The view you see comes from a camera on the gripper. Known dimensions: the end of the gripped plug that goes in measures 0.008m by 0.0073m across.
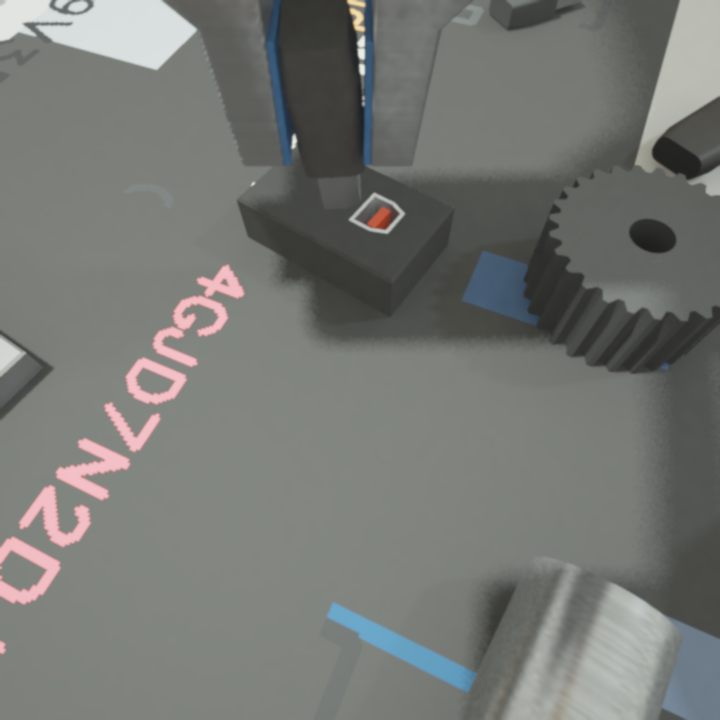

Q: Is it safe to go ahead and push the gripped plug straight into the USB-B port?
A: Not yet. Tilt the gripped plug's top 3° right and 8° farther from the camera, pivoting on its leading end. Roll it 35° clockwise, as seen from its top. Shift the gripped plug 7.7 mm right and 5.8 mm farther from the camera. Then guide it straight in.
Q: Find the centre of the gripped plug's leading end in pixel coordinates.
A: [342, 192]
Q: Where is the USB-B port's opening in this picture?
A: [378, 214]
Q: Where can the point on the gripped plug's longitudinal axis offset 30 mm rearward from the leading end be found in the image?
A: [320, 61]
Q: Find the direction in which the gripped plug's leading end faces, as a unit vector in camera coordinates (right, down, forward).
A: [0.08, 0.36, 0.93]
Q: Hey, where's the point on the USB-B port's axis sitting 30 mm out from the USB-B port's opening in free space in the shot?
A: [380, 93]
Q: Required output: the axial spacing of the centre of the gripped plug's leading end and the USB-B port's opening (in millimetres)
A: 12.4 mm
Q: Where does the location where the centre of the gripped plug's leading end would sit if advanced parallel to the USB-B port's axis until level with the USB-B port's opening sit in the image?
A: [345, 235]
